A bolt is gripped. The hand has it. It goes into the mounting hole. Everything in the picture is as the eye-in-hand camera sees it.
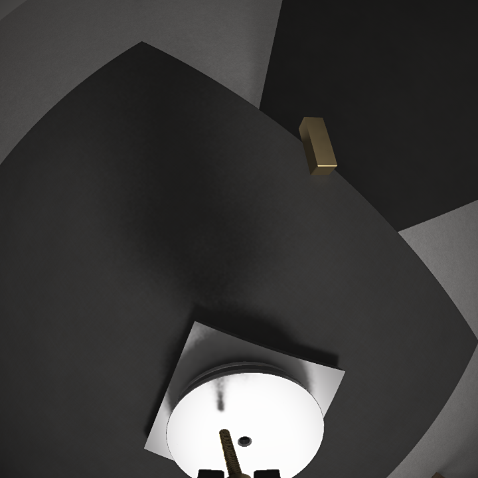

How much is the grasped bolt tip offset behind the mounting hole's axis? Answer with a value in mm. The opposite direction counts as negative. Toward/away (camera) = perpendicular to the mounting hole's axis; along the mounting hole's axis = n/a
-16
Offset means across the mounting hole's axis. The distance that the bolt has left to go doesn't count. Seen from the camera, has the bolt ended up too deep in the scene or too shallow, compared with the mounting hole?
Too shallow
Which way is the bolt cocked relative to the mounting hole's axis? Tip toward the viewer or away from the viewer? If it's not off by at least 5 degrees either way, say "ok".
ok
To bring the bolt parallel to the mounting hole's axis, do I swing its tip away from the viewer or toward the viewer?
away
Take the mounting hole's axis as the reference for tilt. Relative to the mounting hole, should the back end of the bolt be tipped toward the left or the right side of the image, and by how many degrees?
Toward the left side, 7 degrees
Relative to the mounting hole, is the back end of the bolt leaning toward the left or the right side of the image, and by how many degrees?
Toward the right side, 7 degrees
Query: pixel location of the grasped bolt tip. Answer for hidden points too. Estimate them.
(224, 432)
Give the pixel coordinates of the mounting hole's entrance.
(244, 441)
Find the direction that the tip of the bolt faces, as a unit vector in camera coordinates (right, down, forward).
[-0.19, 0.14, 0.97]
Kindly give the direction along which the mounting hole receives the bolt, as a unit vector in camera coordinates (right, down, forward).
[-0.07, 0.20, 0.98]
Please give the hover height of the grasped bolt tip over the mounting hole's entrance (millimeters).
12 mm
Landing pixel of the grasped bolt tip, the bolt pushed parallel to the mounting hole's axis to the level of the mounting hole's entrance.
(223, 422)
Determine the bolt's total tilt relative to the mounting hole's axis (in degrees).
8 degrees
